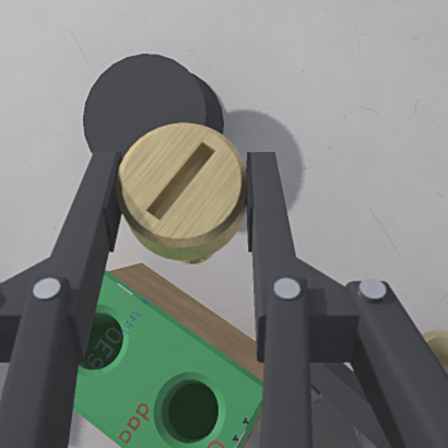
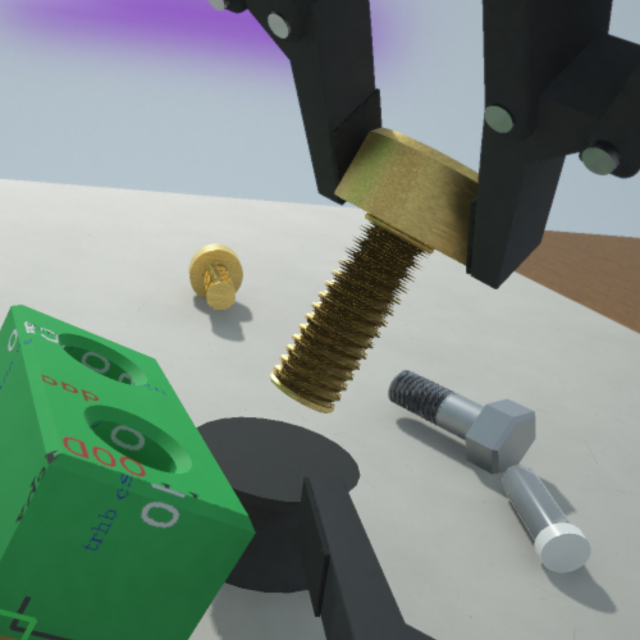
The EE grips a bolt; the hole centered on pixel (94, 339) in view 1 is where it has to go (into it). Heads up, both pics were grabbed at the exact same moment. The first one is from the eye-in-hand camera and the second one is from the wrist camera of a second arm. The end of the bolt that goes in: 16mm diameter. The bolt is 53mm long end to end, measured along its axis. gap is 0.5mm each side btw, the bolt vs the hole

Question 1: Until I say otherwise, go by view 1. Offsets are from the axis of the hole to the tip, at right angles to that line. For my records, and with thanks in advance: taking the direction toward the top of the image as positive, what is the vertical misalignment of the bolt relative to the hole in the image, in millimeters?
+27.9 mm
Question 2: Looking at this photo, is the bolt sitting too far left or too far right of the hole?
It's sitting too far right.
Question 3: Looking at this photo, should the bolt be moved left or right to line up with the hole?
It should be moved left.
